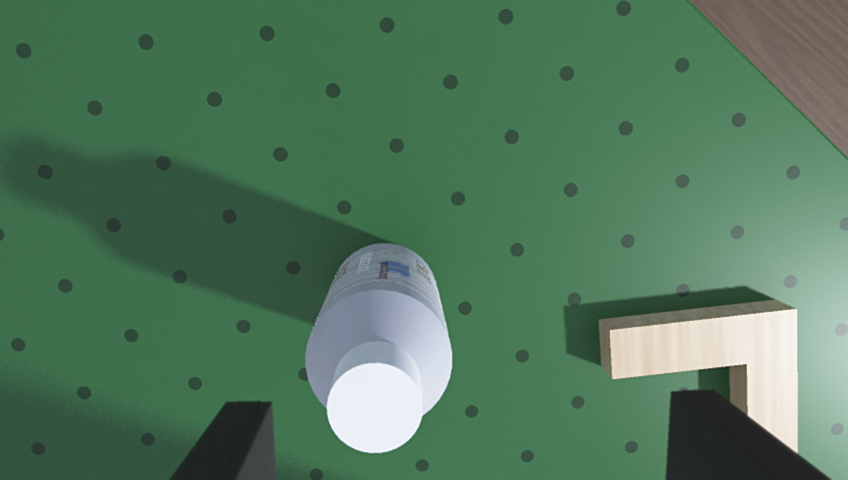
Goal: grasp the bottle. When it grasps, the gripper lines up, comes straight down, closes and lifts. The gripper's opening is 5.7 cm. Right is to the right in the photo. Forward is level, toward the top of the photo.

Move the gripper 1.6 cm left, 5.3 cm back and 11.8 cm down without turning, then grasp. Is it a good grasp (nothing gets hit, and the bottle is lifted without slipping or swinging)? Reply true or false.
false

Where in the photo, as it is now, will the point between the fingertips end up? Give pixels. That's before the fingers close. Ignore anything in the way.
[385, 428]

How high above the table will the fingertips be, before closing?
10.3 cm

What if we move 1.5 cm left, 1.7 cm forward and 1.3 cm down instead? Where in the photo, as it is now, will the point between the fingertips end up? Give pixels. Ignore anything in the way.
[369, 320]
